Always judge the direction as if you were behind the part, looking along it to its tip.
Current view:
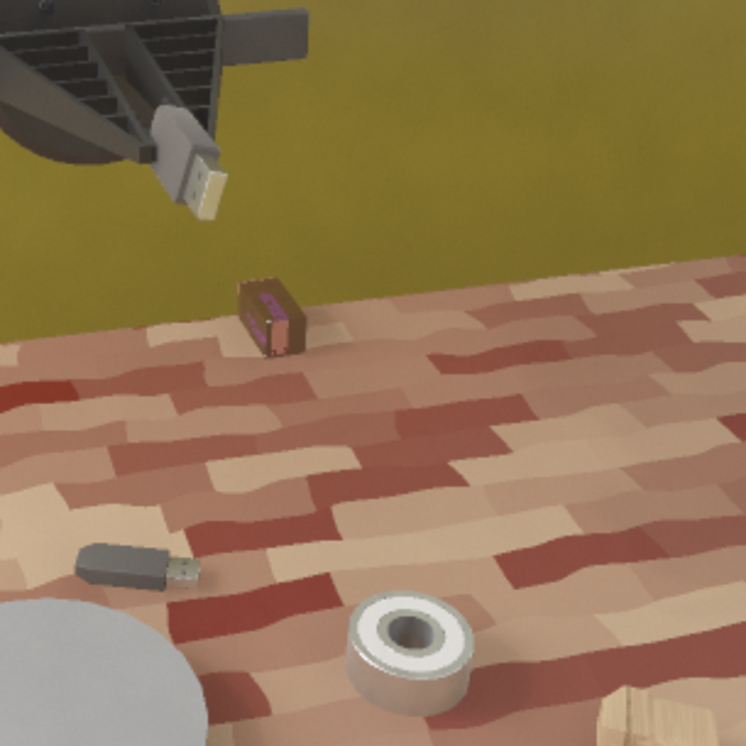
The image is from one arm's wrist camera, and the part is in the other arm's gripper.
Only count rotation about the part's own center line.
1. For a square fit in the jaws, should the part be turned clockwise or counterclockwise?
clockwise
